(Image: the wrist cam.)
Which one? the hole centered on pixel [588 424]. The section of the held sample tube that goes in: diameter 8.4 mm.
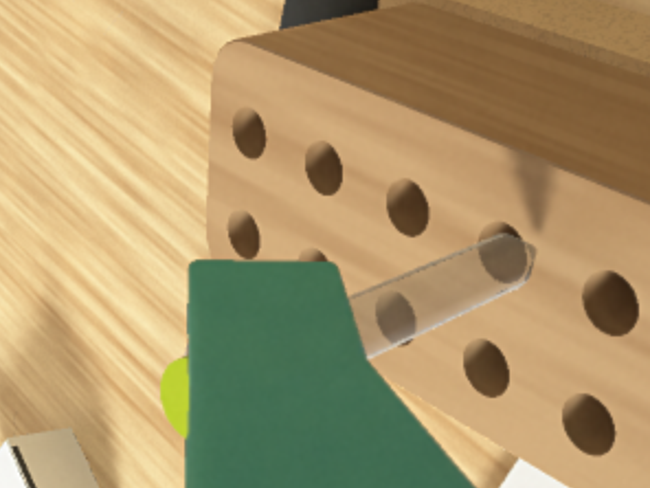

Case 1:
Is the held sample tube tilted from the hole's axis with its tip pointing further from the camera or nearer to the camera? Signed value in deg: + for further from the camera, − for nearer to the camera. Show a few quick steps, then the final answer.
Tip at (530,250)
30 mm back along its center line: (426,297)
If it were straight, that would be at (387,301)
The difference has a component of 33.1 px nearer to the camera
At about 4.83 px/mm, that's 33.1 / 4.83 = 6.9 mm
Its back end leans asin(6.9 / 30) = 13° that way, so its tip points further from the camera
So: 13

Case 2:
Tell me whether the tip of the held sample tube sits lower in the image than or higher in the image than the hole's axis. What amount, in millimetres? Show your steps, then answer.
Tip at (530,250), hole at (588,424)
Gap along the axis ≈ 2.5 mm
Pushed straight in, it lands at (541,247)
Its miss has a component of 182.1 px toward the top of the picture
Scale that way ≈ 6.6 px/mm
Offset = 182.1 / 6.6 = 27.6 mm
So: Higher, 27.6 mm

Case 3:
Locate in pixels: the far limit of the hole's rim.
(565,432)

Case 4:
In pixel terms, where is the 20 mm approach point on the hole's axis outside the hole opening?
(499,465)

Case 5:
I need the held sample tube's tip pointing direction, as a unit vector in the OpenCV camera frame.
[0.66, -0.23, 0.72]

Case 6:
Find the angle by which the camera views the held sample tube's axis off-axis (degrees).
30 deg

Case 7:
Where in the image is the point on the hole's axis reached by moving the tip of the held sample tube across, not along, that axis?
(577,429)
